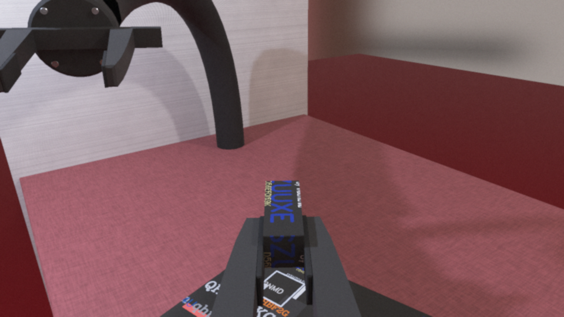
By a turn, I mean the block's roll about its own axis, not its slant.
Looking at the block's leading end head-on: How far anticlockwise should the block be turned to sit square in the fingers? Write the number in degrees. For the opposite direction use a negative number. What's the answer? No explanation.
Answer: 0

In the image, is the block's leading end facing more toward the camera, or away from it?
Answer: Away
